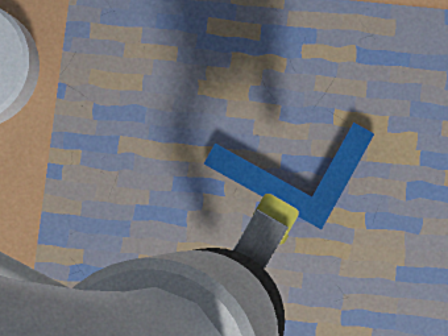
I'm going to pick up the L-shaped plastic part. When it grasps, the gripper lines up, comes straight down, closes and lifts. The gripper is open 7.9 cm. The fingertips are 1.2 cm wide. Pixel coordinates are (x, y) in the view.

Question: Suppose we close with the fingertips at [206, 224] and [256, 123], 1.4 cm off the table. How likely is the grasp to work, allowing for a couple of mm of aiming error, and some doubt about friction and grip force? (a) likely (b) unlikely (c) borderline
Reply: c
